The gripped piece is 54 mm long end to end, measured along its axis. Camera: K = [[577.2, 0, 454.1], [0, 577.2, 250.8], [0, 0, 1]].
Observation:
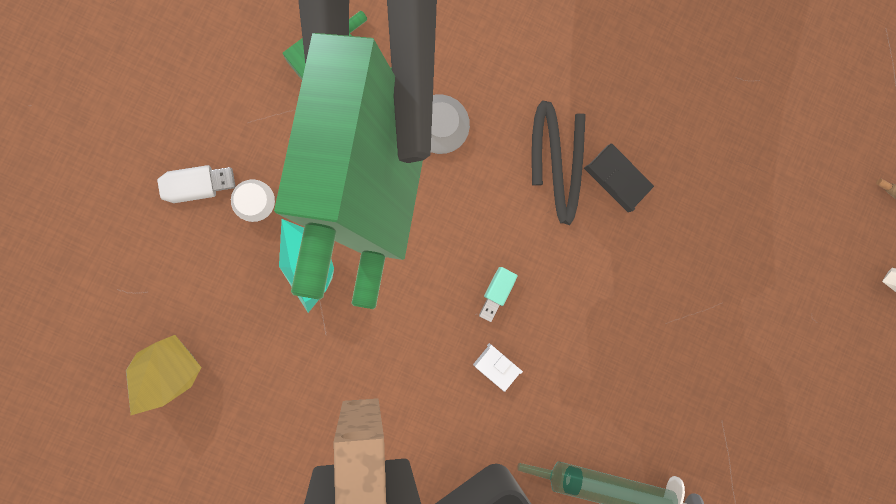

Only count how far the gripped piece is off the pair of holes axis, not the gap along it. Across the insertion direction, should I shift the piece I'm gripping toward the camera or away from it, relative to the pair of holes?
I should shift it toward the camera.
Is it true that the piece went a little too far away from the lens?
Yes
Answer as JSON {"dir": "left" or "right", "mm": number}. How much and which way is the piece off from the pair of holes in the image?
{"dir": "left", "mm": 4}
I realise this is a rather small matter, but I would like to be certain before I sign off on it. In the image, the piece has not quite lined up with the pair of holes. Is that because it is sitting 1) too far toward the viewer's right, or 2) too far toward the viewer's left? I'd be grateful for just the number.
2
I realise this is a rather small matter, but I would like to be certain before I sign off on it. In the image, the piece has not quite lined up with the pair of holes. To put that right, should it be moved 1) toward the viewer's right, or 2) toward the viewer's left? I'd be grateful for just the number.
1
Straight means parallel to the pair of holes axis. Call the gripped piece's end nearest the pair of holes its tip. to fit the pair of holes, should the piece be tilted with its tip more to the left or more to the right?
right
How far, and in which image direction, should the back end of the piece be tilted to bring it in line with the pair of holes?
12.6° to the left
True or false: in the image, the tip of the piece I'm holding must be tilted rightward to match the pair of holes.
True
